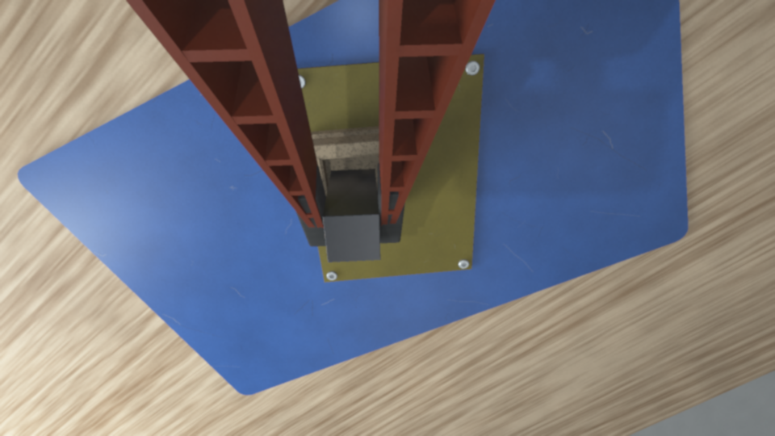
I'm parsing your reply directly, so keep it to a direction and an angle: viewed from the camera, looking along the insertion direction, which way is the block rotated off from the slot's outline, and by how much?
clockwise 3°

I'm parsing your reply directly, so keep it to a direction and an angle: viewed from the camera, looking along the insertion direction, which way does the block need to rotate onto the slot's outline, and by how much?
counterclockwise 3°

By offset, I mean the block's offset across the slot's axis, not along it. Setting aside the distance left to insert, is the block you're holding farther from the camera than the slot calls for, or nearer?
Farther

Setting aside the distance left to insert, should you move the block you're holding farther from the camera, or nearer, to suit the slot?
Nearer
